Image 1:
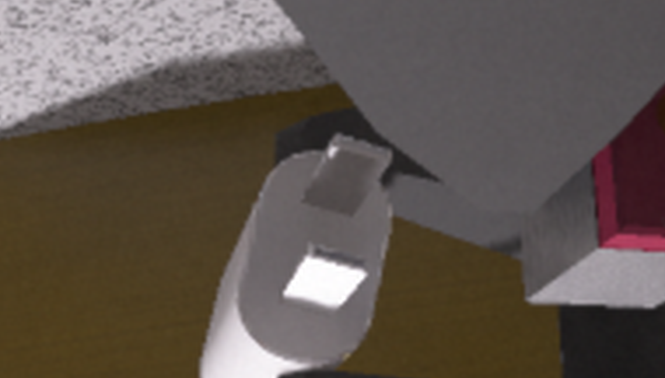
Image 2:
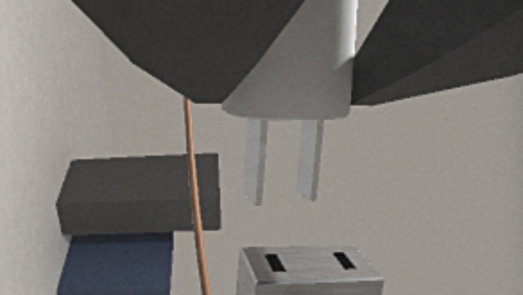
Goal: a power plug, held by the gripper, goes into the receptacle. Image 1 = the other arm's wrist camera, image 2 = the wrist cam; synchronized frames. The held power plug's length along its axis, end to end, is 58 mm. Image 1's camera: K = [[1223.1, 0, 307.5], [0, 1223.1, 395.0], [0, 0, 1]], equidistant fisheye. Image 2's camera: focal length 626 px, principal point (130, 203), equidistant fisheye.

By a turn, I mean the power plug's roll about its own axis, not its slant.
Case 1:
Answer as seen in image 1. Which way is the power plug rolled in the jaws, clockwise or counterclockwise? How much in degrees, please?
13° clockwise
